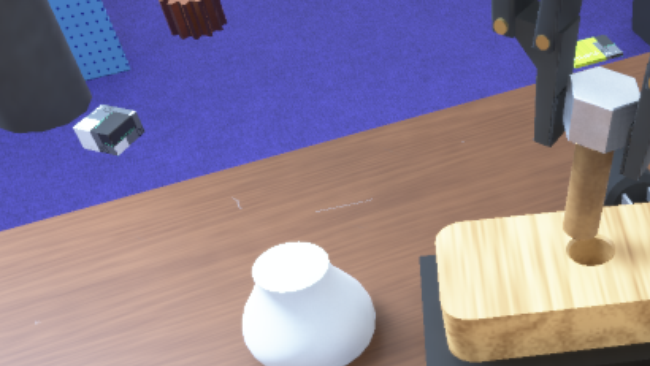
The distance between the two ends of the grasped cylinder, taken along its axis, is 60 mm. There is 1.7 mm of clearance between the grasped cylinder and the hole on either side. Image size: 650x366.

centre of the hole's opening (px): (590, 249)
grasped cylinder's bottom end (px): (579, 232)
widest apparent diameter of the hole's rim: 44 px
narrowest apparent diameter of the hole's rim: 29 px
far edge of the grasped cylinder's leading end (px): (579, 224)
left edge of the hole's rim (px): (568, 249)
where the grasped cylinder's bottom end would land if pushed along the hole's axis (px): (579, 246)
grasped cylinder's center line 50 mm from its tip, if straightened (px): (579, 114)
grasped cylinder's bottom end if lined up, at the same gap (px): (591, 235)
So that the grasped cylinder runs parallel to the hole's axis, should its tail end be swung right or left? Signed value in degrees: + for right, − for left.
-8
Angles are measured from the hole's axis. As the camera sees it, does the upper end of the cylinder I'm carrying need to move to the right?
No
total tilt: 8°
